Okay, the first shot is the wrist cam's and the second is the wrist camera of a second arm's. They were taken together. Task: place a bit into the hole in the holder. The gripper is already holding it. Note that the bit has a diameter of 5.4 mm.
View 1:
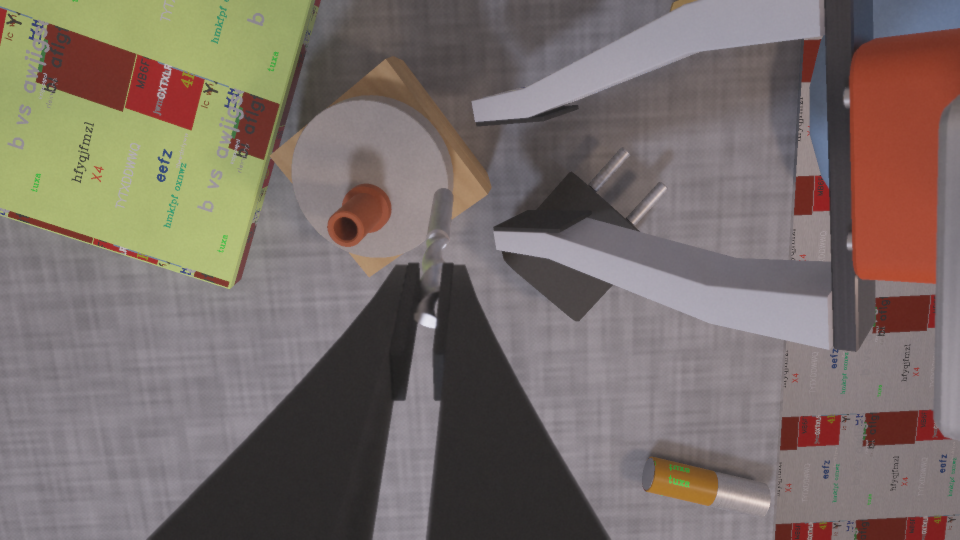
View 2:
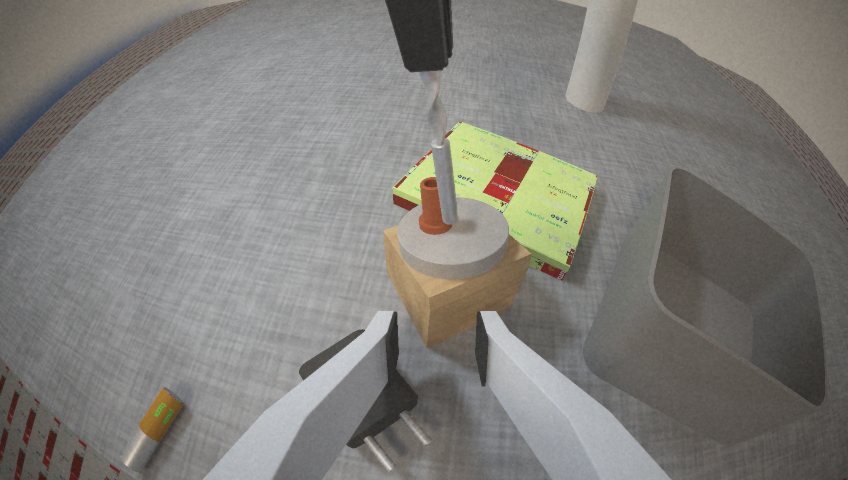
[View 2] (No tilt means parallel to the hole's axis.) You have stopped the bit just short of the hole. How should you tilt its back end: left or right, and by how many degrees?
Right, 4°
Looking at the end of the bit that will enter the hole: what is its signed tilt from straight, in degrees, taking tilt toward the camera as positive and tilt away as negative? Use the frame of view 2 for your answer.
-9°
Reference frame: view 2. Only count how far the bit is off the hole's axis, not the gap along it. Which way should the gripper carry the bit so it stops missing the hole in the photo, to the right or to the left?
It should carry it to the left.
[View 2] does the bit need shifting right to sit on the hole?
no
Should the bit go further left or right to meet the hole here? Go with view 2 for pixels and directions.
left
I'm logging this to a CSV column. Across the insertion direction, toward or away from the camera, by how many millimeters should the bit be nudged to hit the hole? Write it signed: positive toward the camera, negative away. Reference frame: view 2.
-31
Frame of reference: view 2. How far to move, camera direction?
31 mm away from the camera.
